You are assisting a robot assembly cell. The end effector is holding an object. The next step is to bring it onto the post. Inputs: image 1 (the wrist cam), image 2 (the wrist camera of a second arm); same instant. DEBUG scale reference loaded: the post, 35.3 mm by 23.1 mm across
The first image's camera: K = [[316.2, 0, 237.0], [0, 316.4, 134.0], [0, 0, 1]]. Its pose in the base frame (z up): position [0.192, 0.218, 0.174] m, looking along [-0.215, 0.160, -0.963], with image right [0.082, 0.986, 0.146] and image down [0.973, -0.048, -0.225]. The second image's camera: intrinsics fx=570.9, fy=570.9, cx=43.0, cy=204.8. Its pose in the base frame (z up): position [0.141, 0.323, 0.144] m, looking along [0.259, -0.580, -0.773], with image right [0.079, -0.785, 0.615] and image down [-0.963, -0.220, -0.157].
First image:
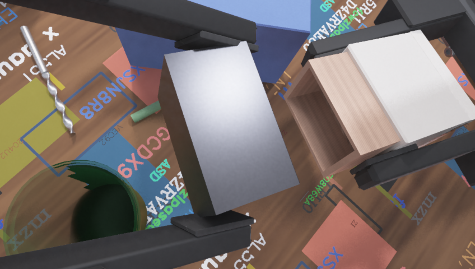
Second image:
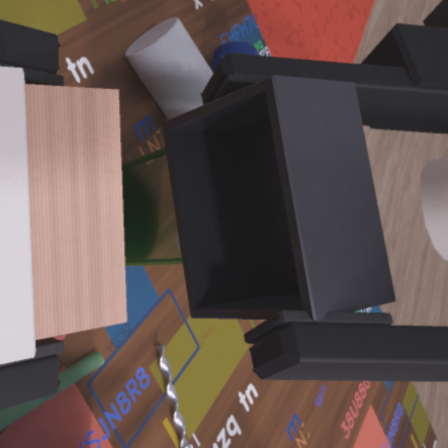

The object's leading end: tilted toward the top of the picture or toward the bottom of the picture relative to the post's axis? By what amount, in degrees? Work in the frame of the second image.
0°
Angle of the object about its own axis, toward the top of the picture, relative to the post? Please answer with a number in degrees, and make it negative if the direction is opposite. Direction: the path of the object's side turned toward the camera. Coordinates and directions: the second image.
10
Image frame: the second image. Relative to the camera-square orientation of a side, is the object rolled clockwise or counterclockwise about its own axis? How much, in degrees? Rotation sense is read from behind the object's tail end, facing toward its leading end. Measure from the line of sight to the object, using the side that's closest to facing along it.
Clockwise, 5°
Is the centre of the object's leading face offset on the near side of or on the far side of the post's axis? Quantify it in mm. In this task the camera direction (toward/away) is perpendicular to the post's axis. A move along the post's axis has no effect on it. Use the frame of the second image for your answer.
Near side, 8 mm
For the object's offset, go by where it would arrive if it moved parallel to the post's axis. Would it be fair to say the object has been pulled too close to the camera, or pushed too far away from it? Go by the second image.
pulled
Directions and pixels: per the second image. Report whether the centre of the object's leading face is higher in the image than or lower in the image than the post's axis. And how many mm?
Lower, 2 mm
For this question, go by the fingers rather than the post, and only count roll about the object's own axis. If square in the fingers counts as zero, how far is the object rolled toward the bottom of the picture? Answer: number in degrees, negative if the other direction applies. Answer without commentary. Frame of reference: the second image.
17
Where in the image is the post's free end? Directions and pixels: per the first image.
(316, 121)
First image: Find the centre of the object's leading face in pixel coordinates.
(254, 125)
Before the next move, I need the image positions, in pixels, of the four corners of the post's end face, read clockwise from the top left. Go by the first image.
(308, 59), (360, 155), (323, 178), (283, 96)
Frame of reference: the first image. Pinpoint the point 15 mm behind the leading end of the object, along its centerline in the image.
(207, 138)
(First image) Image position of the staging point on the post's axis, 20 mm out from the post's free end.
(266, 136)
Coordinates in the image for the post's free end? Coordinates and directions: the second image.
(80, 205)
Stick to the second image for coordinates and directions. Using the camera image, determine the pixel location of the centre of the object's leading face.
(227, 208)
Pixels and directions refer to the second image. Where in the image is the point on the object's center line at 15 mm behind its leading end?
(282, 203)
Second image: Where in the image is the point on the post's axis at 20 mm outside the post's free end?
(169, 200)
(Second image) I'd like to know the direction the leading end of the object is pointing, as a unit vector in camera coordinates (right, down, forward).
[-0.87, 0.05, -0.50]
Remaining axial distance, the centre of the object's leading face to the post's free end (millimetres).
26 mm
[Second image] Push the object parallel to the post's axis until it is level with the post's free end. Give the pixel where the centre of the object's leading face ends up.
(109, 217)
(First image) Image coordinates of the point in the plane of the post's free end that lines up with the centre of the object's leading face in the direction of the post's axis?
(325, 105)
